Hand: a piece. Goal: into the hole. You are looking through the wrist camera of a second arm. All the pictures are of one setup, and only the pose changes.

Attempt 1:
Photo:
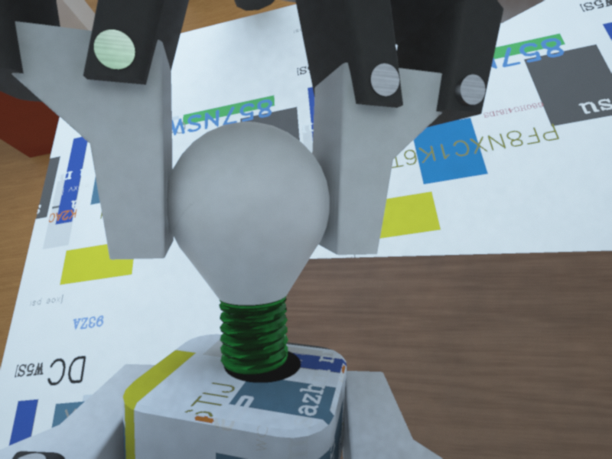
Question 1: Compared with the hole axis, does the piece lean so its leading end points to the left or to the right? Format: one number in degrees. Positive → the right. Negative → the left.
2
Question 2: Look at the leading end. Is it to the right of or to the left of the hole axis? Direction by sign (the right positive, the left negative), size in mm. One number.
-1.4
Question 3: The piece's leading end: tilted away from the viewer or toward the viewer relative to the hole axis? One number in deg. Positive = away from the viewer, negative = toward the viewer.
1

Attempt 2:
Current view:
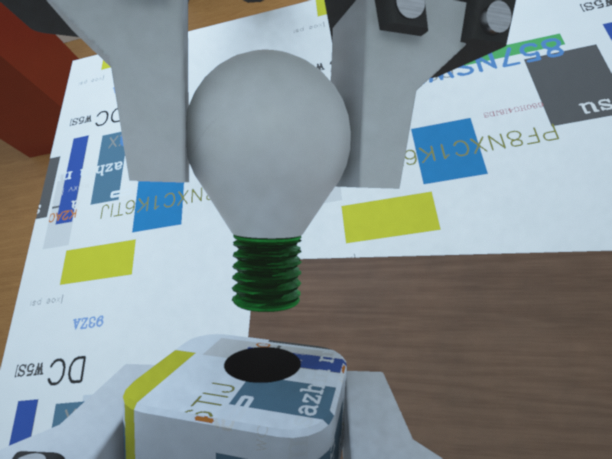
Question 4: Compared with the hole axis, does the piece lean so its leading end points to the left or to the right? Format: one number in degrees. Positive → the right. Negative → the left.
0
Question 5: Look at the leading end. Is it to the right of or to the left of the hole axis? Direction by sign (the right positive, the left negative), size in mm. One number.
0.4
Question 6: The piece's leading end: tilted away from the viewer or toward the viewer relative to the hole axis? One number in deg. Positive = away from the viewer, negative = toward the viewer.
0

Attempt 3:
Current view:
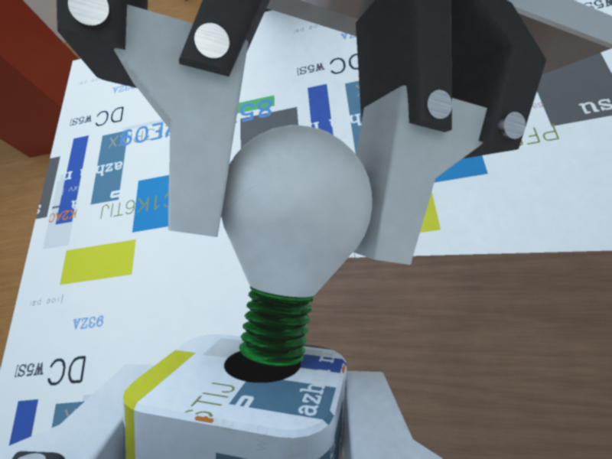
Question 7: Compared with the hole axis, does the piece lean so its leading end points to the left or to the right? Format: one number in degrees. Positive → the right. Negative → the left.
-8
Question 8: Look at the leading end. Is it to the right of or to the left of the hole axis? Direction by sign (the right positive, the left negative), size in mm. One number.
1.5
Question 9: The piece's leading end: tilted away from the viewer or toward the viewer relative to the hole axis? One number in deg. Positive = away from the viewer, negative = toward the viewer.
-4

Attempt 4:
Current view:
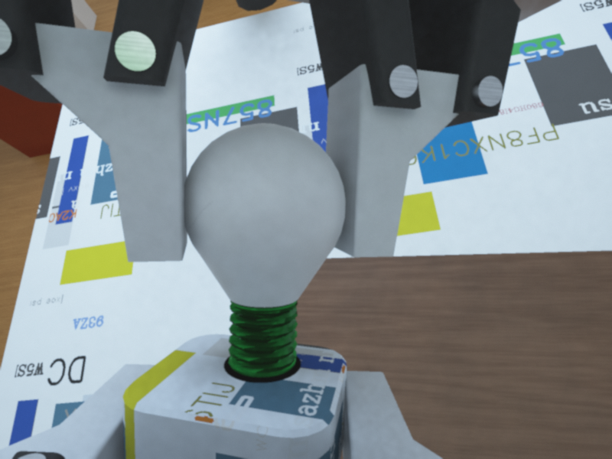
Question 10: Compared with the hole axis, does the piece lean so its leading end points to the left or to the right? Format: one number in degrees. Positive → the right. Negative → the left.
0
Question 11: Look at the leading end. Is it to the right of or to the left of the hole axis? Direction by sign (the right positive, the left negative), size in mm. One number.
0.0
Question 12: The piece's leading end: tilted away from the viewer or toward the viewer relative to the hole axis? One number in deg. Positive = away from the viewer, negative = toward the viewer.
0

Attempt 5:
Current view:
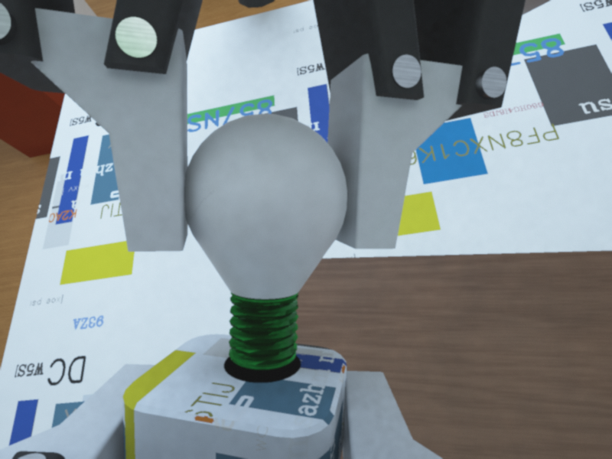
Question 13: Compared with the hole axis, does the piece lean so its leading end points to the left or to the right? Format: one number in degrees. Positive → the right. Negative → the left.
0
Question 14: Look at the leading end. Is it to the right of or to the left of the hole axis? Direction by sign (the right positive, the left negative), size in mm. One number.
0.0
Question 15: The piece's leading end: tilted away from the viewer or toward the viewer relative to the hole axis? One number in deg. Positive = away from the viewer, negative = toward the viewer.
0

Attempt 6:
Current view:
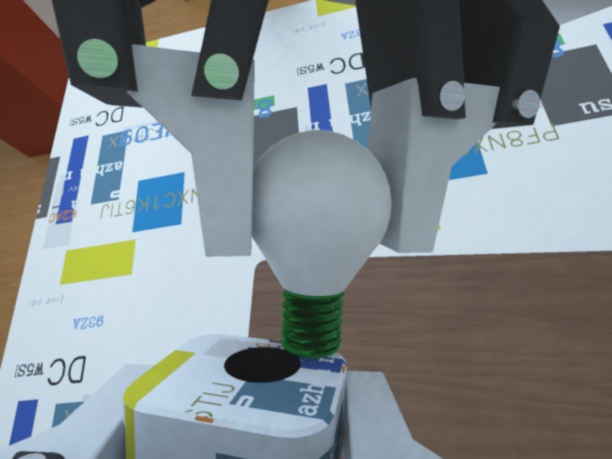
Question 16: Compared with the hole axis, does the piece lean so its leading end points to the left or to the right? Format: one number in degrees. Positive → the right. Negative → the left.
-1
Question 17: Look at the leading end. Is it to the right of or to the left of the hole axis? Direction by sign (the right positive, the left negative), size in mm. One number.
8.8
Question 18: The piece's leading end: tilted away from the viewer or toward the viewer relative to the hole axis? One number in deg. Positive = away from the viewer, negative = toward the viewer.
2

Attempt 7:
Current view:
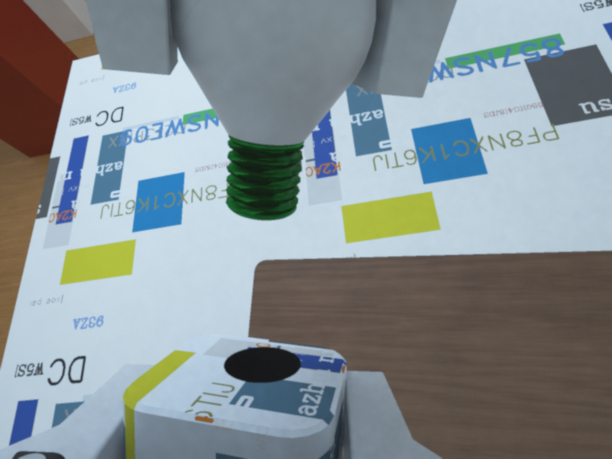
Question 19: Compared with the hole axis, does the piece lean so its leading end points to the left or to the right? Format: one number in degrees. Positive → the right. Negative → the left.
-3
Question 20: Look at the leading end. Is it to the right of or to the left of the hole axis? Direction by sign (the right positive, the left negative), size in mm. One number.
-0.6
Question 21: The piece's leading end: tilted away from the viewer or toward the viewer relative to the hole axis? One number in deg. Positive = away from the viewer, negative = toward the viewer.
21

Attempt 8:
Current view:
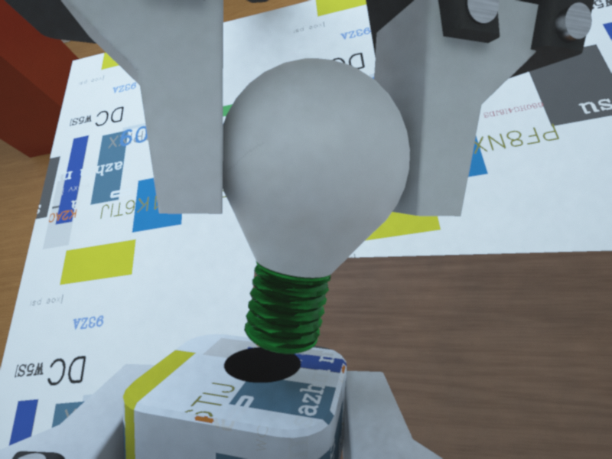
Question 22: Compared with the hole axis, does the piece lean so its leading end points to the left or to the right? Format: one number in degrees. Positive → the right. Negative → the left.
-8
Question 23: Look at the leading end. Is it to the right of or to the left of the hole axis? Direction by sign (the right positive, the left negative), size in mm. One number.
2.9
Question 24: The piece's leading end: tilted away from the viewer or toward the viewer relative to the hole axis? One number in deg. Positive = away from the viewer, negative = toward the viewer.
6
